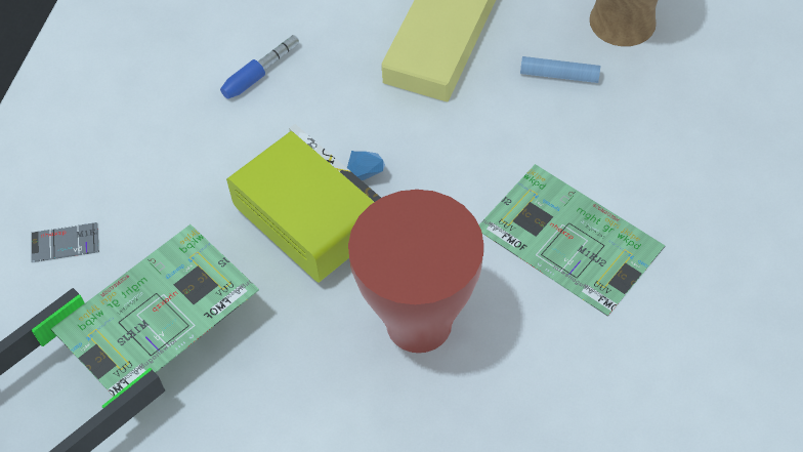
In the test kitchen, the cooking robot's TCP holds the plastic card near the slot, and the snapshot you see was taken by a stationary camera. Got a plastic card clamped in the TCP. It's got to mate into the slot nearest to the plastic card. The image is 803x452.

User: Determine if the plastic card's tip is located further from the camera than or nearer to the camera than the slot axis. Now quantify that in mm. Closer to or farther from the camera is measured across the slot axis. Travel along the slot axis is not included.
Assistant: 0.0 mm

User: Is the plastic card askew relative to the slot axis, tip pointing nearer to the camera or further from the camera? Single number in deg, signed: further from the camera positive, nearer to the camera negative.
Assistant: 0
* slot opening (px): (269, 221)
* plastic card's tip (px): (224, 256)
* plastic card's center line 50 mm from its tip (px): (144, 318)
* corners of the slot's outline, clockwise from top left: (236, 190), (303, 251), (304, 253), (236, 191)
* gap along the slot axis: 29.8 mm
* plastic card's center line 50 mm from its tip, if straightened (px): (144, 318)
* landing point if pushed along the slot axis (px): (269, 221)
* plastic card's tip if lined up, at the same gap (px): (224, 256)
